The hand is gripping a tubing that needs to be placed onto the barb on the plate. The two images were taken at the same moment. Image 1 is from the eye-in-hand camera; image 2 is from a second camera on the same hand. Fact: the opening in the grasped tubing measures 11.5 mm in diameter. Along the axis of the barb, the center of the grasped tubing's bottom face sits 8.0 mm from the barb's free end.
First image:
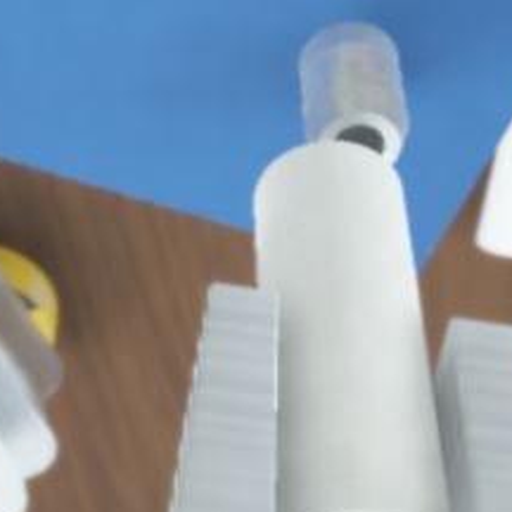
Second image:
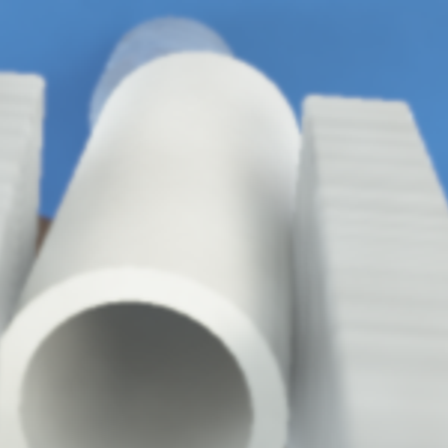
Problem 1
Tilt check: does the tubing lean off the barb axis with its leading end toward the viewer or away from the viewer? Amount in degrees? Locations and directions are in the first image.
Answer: 0°
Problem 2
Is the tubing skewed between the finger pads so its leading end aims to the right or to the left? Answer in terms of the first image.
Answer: Left
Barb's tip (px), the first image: (358, 146)
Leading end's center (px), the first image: (328, 197)
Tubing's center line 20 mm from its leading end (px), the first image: (341, 335)
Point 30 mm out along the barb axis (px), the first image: (383, 347)
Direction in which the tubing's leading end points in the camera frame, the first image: [0.01, -0.66, 0.75]
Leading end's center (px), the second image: (197, 151)
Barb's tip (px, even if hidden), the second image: (156, 129)
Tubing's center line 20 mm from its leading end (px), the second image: (176, 240)
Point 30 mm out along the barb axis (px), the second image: (114, 259)
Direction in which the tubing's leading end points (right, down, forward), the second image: [0.15, -0.21, 0.97]
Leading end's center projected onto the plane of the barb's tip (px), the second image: (204, 122)
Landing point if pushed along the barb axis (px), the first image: (323, 149)
